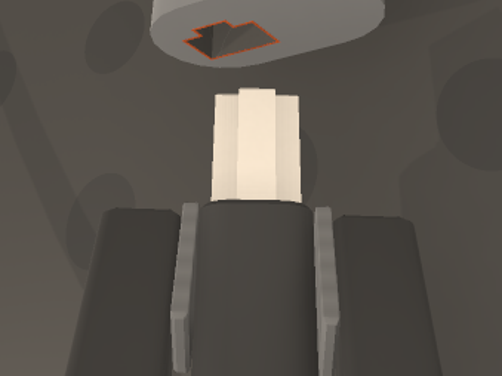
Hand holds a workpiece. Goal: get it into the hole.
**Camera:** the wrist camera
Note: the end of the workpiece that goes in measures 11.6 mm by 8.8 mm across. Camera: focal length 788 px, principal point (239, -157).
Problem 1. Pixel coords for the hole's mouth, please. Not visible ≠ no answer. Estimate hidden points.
(231, 41)

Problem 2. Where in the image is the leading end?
(256, 102)

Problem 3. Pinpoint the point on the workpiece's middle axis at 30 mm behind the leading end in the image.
(255, 349)

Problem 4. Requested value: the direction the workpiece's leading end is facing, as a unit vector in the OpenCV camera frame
[0.02, -0.77, 0.64]

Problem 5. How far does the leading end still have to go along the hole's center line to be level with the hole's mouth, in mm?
9.6 mm

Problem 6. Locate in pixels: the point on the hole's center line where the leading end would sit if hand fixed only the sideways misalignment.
(228, 103)

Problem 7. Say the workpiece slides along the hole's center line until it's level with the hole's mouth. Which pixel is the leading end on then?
(257, 40)

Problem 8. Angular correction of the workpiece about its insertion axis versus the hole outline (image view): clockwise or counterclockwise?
counterclockwise

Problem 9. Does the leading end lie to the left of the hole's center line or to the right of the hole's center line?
Right

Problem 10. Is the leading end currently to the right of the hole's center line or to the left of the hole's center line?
Right

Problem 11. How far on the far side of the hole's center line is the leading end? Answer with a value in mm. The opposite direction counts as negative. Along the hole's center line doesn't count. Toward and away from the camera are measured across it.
-0.4

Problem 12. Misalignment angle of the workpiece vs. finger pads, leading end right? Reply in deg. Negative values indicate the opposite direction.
-1

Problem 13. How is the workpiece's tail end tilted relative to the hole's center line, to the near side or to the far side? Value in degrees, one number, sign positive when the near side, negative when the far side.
-1
